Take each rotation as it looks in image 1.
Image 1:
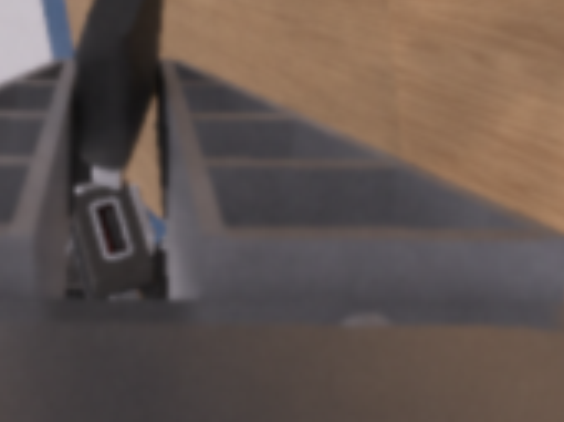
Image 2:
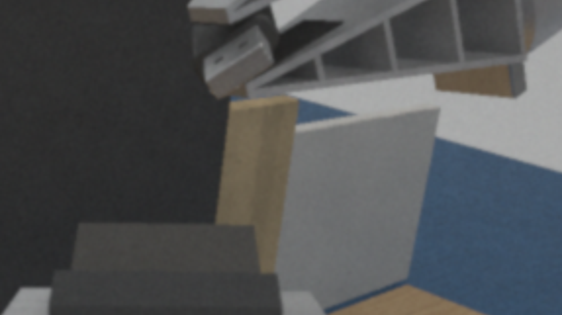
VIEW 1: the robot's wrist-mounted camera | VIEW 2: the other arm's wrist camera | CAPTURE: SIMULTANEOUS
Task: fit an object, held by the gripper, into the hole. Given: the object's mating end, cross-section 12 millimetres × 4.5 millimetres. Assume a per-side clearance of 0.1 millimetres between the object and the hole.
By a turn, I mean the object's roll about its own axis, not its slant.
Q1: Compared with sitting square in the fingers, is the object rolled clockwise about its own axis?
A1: Yes
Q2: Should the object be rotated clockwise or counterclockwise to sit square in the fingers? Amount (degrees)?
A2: Counterclockwise, 19 deg
